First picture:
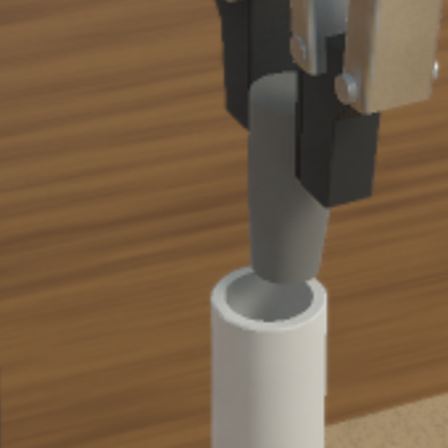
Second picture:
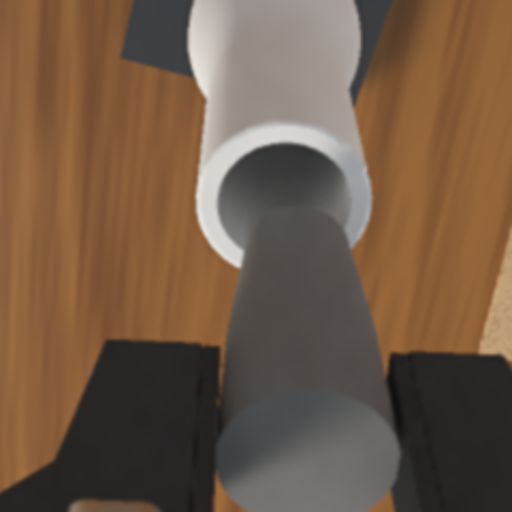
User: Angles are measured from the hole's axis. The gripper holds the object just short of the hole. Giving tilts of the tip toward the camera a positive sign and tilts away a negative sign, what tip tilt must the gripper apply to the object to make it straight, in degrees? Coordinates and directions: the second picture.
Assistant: -3°
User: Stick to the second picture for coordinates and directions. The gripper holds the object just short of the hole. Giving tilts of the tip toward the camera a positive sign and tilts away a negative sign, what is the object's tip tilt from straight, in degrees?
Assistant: +3°
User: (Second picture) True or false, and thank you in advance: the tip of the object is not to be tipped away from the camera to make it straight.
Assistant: False
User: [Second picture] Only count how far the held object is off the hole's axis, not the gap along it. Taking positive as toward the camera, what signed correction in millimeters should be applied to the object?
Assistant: +4.2 mm
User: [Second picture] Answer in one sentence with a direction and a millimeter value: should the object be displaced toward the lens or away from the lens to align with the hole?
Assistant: It should be displaced 4.2 mm toward the lens.
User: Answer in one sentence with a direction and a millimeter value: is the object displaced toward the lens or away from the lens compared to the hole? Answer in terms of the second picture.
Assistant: It is displaced 4.2 mm away from the lens.
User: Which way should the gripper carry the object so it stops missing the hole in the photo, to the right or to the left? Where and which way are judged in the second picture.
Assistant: It should carry it to the left.
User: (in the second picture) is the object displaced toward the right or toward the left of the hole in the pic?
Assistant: toward the right
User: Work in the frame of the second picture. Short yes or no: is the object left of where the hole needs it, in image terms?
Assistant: No
